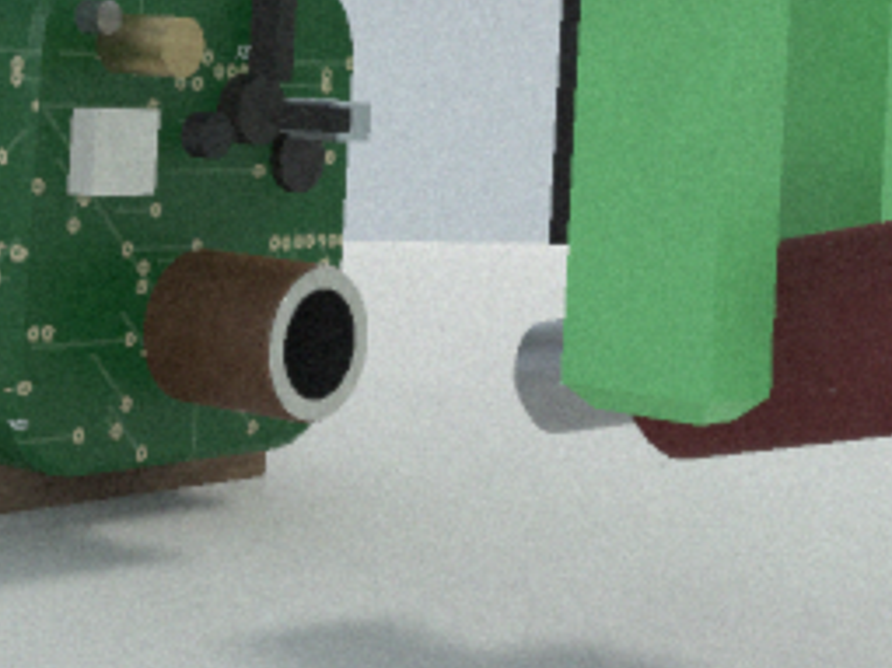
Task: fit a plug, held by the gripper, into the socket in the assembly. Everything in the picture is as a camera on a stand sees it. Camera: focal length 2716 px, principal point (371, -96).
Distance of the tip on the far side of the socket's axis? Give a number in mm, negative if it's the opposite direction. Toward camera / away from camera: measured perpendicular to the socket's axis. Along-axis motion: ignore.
0.6
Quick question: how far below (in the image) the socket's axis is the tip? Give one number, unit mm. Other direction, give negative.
0.1
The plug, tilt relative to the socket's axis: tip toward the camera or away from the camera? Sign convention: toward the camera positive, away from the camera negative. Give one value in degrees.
-4
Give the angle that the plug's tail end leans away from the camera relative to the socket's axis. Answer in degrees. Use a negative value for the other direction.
-4
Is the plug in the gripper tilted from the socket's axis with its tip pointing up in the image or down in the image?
down
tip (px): (537, 379)
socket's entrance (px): (319, 344)
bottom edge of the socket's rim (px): (310, 400)
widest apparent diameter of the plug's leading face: 79 px
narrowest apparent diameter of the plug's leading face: 47 px
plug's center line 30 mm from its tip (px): (842, 334)
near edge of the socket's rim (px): (283, 338)
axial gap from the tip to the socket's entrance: 23.5 mm
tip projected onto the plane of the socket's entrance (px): (323, 346)
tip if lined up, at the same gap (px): (533, 377)
